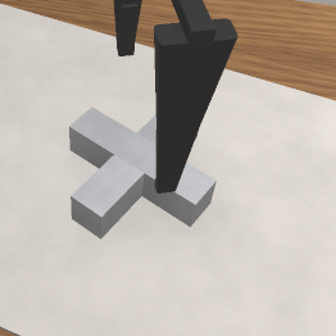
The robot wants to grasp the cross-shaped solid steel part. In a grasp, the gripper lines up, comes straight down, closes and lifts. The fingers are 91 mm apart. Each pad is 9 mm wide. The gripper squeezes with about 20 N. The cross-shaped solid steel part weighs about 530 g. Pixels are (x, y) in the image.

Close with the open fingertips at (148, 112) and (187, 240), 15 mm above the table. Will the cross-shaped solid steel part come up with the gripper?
Yes.
